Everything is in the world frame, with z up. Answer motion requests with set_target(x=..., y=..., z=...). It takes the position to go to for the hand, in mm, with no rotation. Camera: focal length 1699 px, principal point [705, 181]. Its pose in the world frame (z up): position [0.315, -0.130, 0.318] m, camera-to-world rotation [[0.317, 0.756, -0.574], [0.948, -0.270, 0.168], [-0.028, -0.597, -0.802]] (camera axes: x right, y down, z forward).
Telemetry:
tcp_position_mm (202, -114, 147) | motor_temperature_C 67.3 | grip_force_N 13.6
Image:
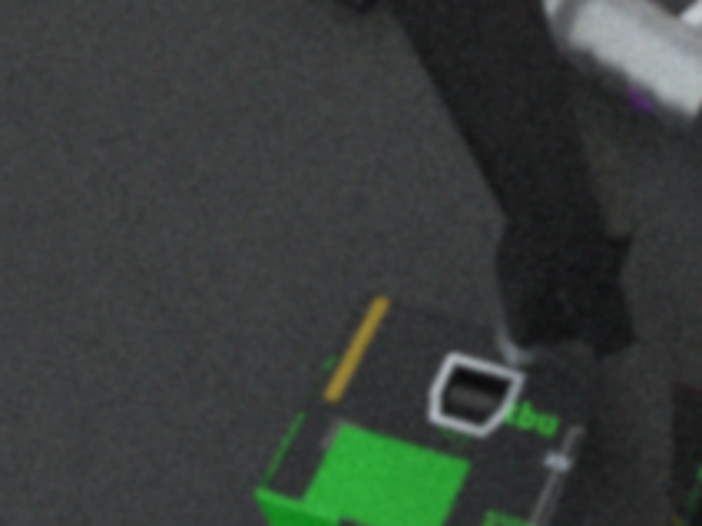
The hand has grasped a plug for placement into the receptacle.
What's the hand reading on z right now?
147 mm
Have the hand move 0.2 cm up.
set_target(x=202, y=-114, z=149)
